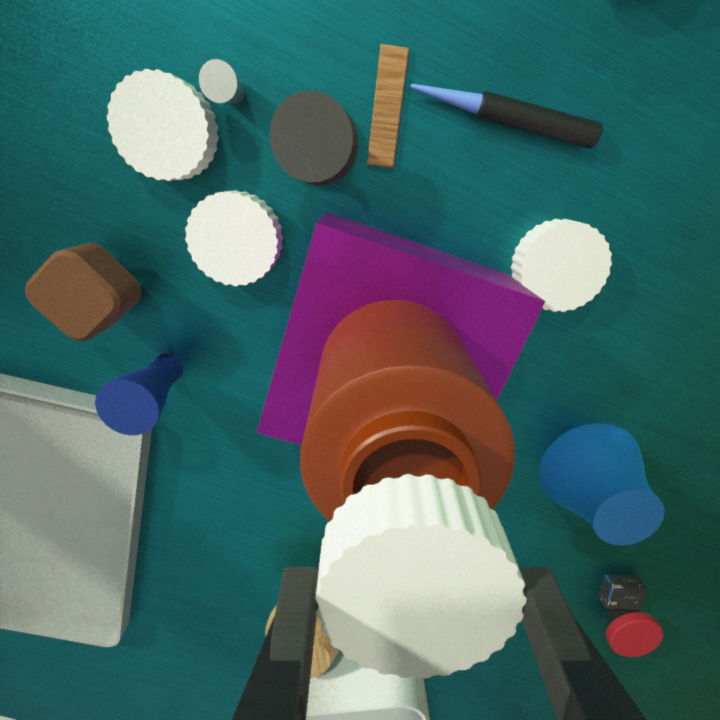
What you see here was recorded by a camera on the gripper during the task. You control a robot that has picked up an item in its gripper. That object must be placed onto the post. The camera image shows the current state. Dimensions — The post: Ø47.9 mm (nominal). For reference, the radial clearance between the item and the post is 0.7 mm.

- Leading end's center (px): [413, 550]
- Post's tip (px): [410, 489]
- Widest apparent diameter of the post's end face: 137 px
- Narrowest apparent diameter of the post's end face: 112 px
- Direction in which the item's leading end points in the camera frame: [0.01, -0.37, 0.93]
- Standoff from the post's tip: 23 mm
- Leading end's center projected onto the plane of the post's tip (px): [406, 501]
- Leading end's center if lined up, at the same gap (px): [418, 537]
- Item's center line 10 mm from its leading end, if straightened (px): [416, 577]
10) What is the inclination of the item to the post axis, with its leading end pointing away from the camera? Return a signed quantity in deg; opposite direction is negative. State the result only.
+0.1
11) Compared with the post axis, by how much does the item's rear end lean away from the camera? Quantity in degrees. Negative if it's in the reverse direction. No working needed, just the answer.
-0.1
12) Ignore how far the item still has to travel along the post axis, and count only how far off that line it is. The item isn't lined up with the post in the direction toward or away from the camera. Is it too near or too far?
Too far
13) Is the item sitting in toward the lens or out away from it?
out
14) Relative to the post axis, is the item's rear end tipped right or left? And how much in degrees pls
0.3° left
